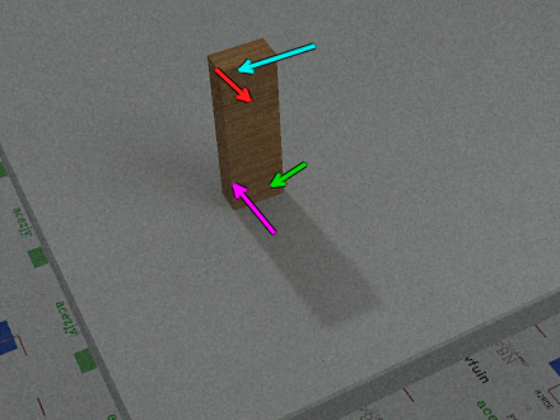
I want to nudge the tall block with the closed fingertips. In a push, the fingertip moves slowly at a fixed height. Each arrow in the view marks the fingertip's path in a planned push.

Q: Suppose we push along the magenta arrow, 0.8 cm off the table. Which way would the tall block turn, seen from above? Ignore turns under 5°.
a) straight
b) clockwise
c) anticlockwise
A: b
